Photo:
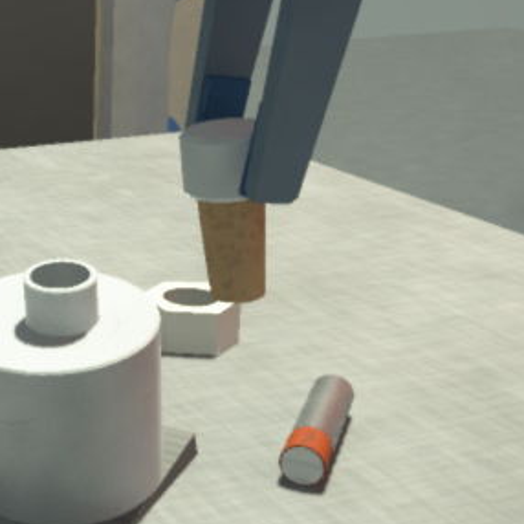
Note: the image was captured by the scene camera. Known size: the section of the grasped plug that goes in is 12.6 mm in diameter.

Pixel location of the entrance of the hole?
(59, 274)

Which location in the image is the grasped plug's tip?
(237, 293)

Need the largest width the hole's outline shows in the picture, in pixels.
61

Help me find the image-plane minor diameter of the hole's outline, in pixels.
27

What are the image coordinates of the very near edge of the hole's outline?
(58, 288)

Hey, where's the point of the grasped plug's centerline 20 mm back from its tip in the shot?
(230, 198)

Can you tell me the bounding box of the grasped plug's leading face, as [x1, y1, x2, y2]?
[210, 284, 265, 303]

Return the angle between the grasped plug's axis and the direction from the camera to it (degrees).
69

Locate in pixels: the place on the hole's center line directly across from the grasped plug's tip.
(59, 261)

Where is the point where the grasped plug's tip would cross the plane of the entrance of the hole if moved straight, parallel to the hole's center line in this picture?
(237, 308)

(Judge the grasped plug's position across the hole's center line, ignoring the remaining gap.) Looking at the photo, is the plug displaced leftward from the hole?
No

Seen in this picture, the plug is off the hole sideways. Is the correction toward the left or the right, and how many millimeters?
Toward the left, 36.4 mm

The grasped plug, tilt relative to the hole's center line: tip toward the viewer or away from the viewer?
Toward

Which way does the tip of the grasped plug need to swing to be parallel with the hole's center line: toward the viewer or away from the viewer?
Away

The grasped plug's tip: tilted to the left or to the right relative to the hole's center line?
Right

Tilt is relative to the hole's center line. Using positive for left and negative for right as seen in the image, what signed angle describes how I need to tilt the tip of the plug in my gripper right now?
4°

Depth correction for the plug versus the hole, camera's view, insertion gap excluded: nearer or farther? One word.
farther
